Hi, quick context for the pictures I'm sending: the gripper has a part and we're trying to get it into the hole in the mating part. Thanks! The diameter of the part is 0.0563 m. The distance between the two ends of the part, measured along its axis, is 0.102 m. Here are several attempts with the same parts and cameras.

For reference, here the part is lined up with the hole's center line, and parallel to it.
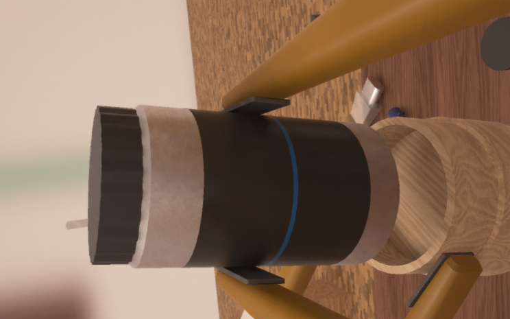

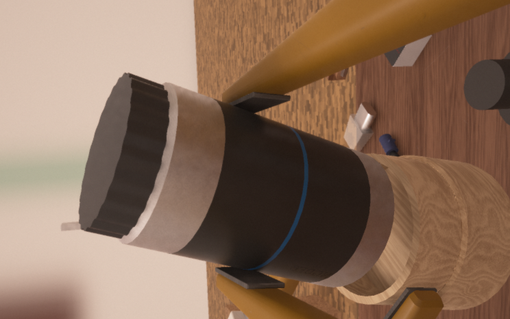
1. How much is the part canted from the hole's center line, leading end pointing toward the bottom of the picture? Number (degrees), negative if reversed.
9
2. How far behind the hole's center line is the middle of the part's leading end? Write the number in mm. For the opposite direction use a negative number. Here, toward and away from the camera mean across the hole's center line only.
-5
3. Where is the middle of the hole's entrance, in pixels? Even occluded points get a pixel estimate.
[361, 227]
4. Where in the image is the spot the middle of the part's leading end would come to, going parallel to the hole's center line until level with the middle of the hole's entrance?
[368, 221]

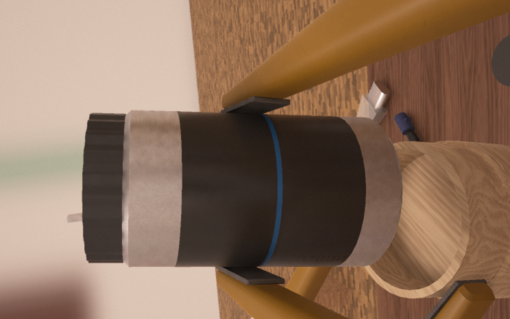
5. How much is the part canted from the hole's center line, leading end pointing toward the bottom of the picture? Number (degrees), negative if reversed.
-1
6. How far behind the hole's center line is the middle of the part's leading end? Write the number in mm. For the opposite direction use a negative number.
-8
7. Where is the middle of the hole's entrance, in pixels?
[400, 218]
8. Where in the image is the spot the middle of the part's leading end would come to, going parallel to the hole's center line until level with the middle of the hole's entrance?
[415, 193]

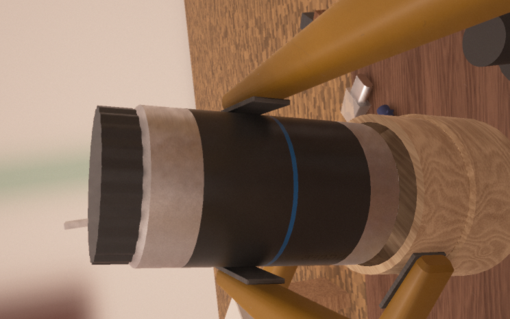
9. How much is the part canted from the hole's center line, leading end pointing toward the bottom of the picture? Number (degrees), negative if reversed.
0
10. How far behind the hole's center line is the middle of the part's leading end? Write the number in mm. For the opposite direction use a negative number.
0
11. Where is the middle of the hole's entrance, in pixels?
[361, 193]
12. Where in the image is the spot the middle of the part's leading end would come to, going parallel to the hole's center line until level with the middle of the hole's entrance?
[360, 193]

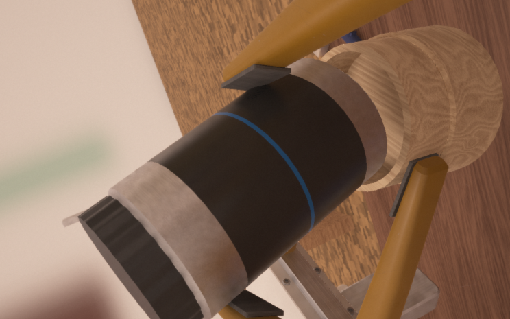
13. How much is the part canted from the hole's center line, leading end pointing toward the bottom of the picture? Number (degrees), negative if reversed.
-22
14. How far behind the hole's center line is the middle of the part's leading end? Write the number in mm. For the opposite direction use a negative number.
-8
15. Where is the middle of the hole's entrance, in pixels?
[350, 119]
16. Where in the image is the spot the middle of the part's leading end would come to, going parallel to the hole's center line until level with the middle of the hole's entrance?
[362, 111]

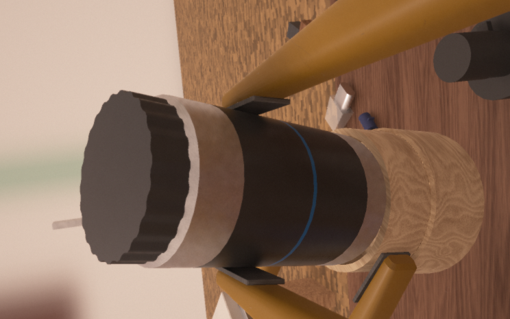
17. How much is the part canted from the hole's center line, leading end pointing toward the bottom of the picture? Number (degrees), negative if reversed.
3
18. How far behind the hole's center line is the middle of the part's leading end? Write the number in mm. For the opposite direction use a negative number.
-5
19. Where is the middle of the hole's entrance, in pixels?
[337, 199]
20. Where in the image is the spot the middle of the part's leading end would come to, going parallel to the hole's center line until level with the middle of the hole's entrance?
[345, 199]
